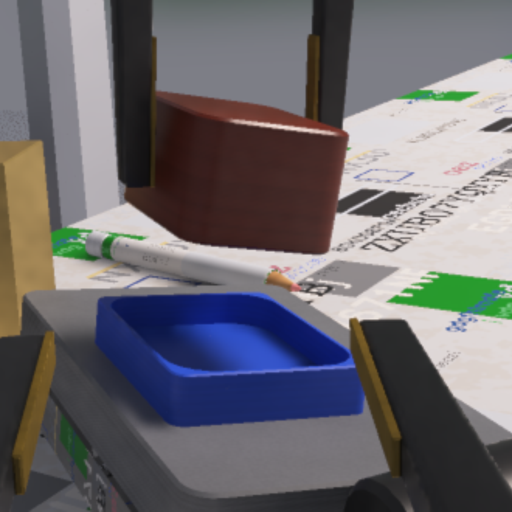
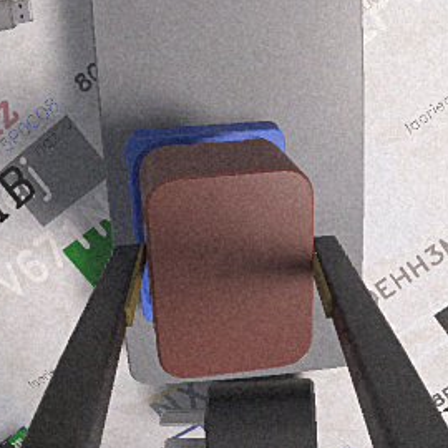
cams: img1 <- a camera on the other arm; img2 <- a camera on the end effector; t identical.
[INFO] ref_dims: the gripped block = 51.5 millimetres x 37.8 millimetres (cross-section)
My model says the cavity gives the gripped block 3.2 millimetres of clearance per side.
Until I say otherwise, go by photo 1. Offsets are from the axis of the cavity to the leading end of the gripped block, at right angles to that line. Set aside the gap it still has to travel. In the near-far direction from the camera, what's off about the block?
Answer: It's too far from the camera.

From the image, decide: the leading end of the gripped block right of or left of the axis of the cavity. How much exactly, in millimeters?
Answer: Left, 3 mm

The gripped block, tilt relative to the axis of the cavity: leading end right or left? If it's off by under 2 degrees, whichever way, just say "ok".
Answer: Left

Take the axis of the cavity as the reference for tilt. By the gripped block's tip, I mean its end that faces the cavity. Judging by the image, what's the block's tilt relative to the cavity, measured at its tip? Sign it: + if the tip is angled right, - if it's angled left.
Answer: -5°

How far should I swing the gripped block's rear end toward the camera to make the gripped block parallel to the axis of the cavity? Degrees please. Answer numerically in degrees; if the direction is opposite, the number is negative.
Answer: 2

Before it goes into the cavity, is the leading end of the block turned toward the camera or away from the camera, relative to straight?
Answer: toward
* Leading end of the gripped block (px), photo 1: (221, 225)
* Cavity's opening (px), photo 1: (224, 328)
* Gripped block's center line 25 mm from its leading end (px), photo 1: (238, 123)
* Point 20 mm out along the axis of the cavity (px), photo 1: (231, 245)
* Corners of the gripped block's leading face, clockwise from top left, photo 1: (119, 197), (250, 210), (335, 256), (186, 244)
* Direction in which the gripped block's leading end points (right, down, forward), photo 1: [-0.16, 0.98, 0.11]
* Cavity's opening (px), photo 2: (211, 230)
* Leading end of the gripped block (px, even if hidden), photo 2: (215, 235)
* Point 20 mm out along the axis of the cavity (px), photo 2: (215, 257)
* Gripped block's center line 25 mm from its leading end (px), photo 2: (232, 275)
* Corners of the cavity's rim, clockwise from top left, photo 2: (129, 142), (280, 132), (285, 308), (147, 319)
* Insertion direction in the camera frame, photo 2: [-0.08, -0.24, 0.97]
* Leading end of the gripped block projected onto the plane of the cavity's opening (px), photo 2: (211, 206)
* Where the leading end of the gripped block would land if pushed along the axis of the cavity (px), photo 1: (214, 318)
